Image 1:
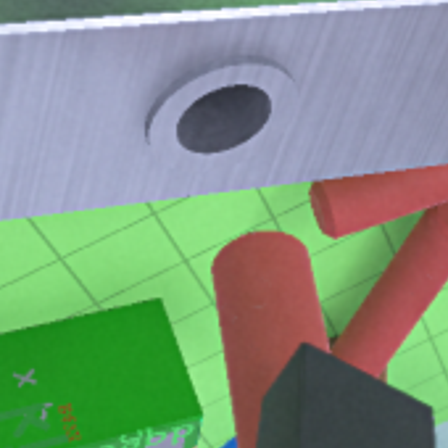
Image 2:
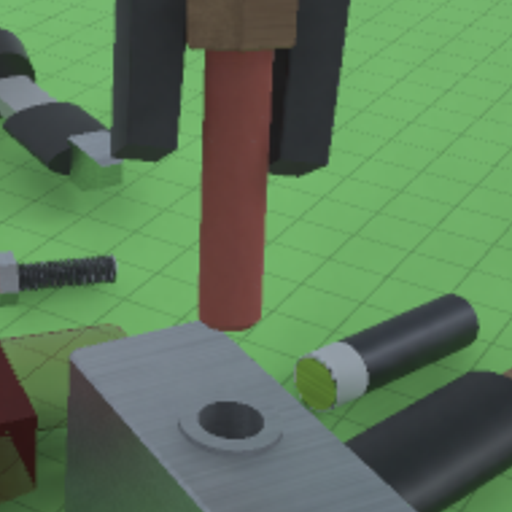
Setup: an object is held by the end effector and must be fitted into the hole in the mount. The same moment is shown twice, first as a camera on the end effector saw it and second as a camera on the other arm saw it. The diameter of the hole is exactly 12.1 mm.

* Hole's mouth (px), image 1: (224, 119)
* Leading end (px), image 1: (258, 255)
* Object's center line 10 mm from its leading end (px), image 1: (271, 326)
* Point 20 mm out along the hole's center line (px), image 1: (281, 251)
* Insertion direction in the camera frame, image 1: [-0.37, -0.68, 0.64]
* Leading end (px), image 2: (229, 324)
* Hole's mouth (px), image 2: (231, 419)
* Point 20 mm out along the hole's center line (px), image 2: (241, 325)
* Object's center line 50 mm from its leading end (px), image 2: (239, 30)
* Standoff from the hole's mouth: 0.0193 m
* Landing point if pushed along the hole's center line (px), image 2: (219, 414)
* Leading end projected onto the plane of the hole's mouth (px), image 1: (204, 127)
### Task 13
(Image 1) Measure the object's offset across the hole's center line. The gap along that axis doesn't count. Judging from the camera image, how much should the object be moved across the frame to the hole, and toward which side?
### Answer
2.5 mm toward the right
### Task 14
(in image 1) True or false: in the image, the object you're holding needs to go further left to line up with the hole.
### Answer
False
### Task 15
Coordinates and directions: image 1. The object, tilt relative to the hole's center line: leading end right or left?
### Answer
Right
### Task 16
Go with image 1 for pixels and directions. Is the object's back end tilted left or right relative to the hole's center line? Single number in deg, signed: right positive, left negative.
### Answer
-9.5
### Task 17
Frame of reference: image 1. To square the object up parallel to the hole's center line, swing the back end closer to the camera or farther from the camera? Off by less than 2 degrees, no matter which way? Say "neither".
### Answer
Farther
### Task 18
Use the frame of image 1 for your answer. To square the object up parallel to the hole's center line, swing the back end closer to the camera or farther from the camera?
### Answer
Farther
